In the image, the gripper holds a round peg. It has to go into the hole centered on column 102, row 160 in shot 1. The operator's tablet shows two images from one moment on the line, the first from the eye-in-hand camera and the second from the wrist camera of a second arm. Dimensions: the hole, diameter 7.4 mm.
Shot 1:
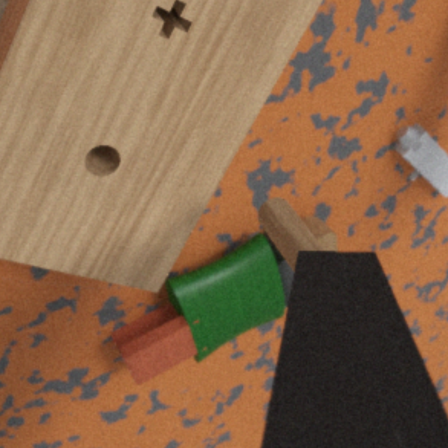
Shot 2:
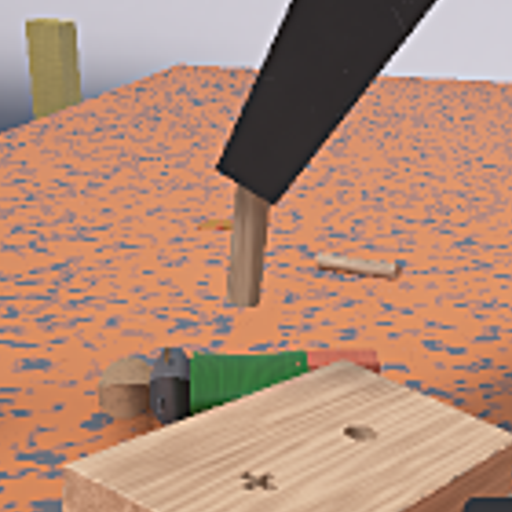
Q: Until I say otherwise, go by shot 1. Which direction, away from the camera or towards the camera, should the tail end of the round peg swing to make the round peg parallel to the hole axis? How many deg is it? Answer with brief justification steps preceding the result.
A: Tip at x=273, y=212
10 mm back along its center line: x=293, y=239
If it were straight, that would be at x=292, y=240
The difference has a component of 0.5 px towards the camera
At about 3.92 px/mm, that's 0.5 / 3.92 = 0.1 mm
Its tail end leans asin(0.1 / 10) = 1° that way, so its tip points away from the camera
So: away, 1°
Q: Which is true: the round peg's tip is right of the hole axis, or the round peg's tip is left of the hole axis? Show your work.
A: Tip at x=273, y=212, hole at x=102, y=160
Gap along the axis ≈ 23.7 mm
Pushed straight in, it lands at x=235, y=155
Its miss has a component of 119.6 px right
Scale that way ≈ 4.69 px/mm
Offset = 119.6 / 4.69 = 25.5 mm
So: right
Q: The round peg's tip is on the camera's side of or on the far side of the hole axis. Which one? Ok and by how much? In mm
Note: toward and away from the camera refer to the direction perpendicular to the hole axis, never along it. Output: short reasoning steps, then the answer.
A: Shot 1: tip at x=273, y=212, hole at x=102, y=160
Shot 2: tip at x=243, y=300, hole at x=361, y=433
Let g be the gap along the axis, d the offset away from shot 1's camera, and s the offset to the right in shot 1
s ≈ 25.5 mm
In shot 1 it looks 20.6 mm out along the axis: 0.51 g + 0.85 d - 0.13 s = 20.6
In shot 2 it looks 23.4 mm out along the axis: 0.89 g + 0.43 d - 0.15 s = 23.4
Solving: g = 23.9 mm, d = 13.8 mm
So: far side, 13.8 mm
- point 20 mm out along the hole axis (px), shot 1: x=123, y=212
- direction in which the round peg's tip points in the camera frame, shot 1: [-0.41, -0.54, 0.74]
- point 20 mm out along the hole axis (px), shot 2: x=375, y=350
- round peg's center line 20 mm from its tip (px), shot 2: x=251, y=210
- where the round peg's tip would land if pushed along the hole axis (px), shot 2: x=230, y=401
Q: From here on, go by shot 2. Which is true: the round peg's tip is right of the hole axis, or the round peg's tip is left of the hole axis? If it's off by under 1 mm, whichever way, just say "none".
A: left
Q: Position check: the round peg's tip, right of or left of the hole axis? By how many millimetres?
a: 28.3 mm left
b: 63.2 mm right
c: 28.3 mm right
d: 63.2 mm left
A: a
